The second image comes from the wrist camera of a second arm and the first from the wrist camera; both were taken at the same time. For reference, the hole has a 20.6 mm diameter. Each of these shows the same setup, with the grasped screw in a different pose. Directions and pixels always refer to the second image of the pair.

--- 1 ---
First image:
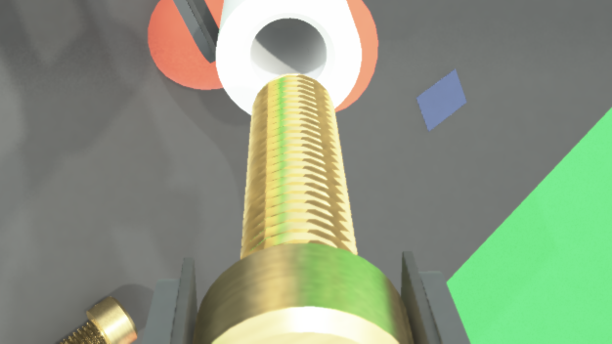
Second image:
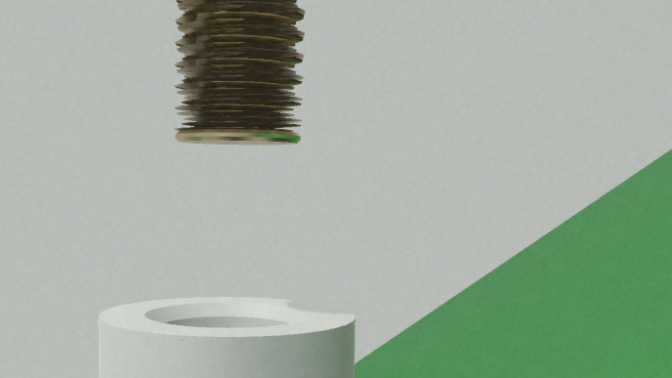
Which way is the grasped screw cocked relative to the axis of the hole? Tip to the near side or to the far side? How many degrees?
0 degrees
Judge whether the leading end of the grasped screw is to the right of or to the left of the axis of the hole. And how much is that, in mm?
1.6 mm right
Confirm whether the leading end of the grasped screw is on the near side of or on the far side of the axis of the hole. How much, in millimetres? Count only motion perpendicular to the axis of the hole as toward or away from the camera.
4.3 mm to the far side
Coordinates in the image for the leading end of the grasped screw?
(237, 142)
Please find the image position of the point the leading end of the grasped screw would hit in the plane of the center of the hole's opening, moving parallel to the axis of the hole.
(237, 309)

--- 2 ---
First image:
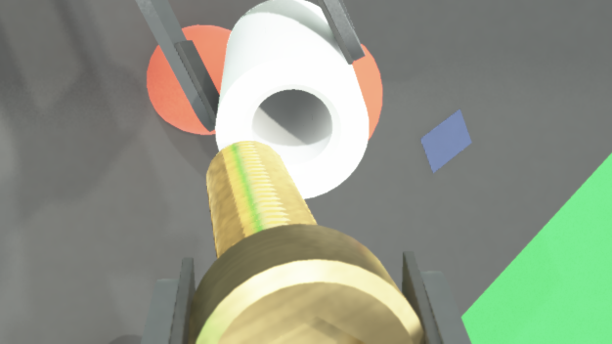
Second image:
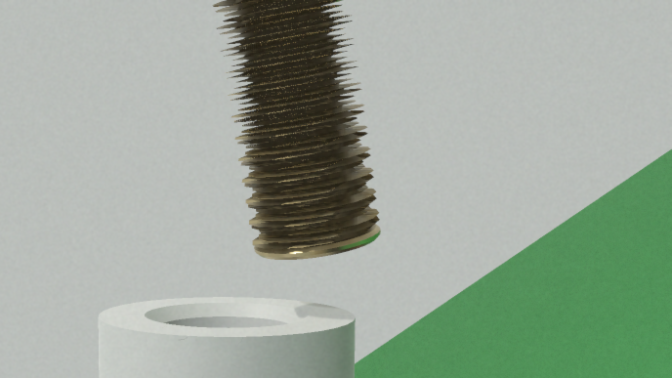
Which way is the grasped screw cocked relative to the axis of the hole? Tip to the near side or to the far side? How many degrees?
8 degrees to the far side
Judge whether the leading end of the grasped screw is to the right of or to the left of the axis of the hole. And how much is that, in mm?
13.7 mm right
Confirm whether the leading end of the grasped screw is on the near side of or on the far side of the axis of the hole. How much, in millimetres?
3.2 mm to the far side
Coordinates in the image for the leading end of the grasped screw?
(317, 243)
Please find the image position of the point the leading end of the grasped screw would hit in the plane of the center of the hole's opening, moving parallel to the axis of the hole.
(316, 312)

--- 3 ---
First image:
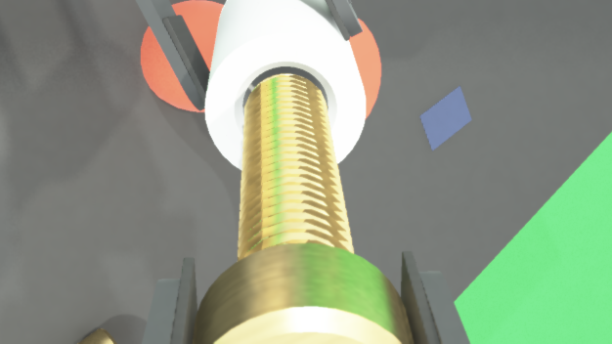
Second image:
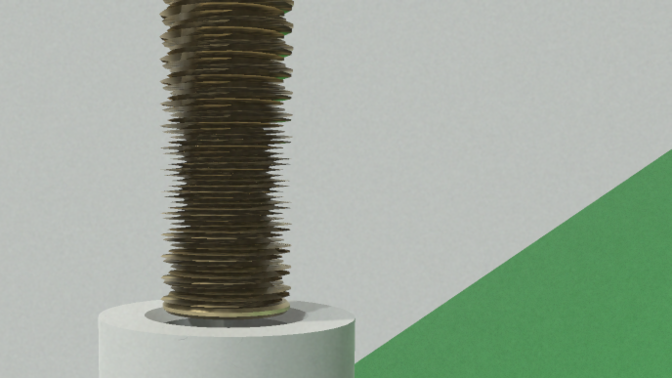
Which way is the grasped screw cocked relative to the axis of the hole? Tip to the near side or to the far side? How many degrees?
0 degrees
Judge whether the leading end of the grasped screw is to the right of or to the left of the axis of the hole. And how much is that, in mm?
0.0 mm
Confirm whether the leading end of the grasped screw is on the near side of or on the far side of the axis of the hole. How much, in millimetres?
0.0 mm
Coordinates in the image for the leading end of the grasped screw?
(226, 310)
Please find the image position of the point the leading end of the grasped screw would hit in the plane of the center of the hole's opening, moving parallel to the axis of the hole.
(226, 314)

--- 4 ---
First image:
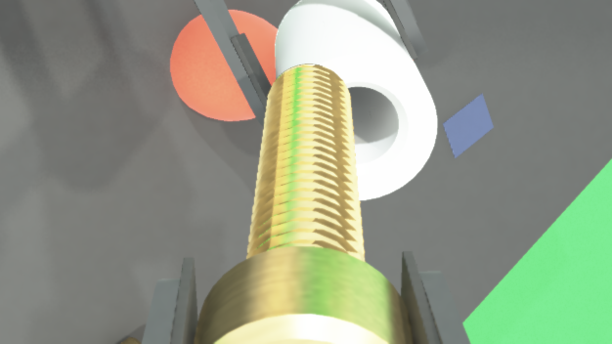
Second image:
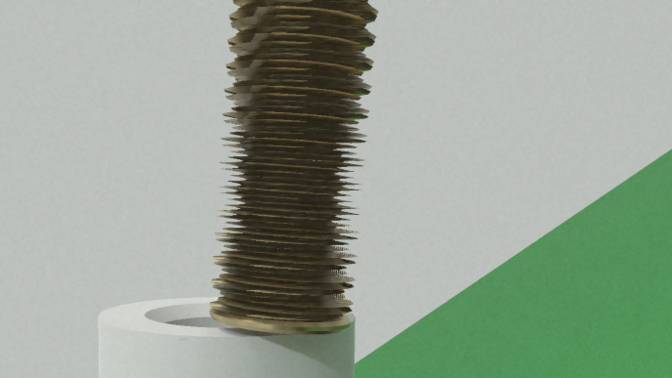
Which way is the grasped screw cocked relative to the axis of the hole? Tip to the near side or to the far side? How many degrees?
0 degrees
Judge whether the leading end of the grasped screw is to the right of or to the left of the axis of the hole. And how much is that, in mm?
7.6 mm right
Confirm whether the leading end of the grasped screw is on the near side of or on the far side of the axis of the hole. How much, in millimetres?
12.0 mm to the near side
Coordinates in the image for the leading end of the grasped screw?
(279, 322)
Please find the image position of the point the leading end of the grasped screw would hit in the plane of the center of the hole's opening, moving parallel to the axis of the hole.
(279, 328)

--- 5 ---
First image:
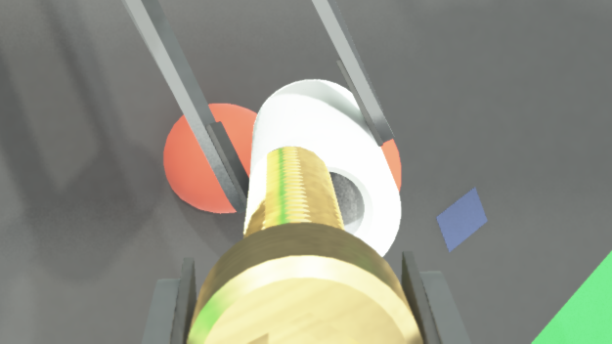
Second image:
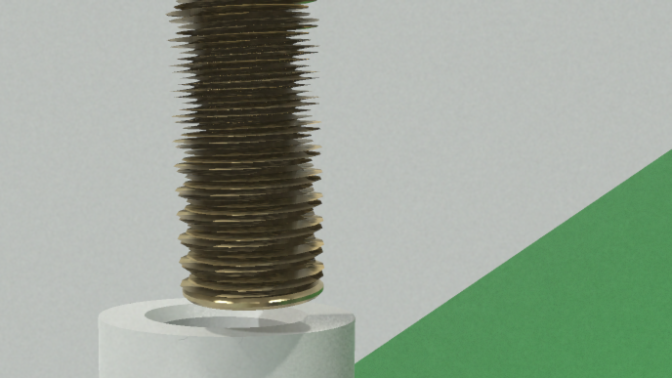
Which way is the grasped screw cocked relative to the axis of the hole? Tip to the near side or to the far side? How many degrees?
6 degrees to the far side
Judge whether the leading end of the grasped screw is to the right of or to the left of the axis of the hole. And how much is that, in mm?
3.8 mm right
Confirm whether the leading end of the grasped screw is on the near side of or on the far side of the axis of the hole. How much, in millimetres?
12.1 mm to the near side
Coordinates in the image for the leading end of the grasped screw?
(252, 293)
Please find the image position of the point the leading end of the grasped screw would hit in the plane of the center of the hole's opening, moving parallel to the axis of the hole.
(252, 327)
